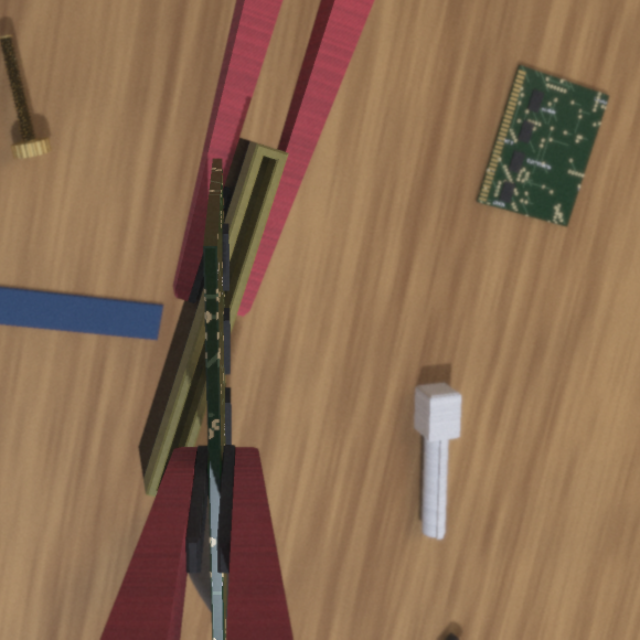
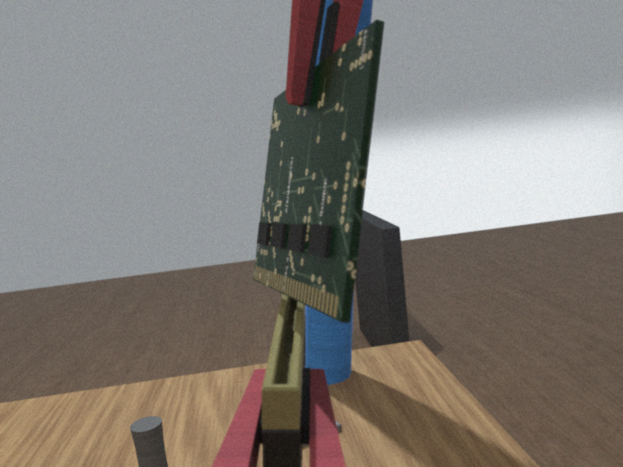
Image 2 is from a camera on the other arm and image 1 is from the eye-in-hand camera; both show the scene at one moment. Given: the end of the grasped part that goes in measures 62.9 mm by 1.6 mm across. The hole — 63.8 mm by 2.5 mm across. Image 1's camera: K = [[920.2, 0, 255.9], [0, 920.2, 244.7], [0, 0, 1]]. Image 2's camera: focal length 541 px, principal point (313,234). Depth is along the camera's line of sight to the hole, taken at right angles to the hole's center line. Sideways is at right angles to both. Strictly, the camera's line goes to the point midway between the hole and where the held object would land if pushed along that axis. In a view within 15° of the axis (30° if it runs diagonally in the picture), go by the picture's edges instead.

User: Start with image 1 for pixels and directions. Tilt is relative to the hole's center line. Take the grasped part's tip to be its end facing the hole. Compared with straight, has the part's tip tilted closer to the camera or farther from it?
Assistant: Closer to the camera.

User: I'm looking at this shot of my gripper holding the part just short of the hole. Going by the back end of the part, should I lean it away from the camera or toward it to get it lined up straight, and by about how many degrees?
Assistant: Toward the camera, 2°

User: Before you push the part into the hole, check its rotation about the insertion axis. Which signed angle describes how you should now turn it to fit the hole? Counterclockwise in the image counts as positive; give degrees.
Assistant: -19°

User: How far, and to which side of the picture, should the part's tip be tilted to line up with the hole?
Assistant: 11° to the left

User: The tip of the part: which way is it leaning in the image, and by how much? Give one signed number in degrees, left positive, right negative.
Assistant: -11°

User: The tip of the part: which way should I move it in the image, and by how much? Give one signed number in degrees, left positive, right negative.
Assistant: 11°
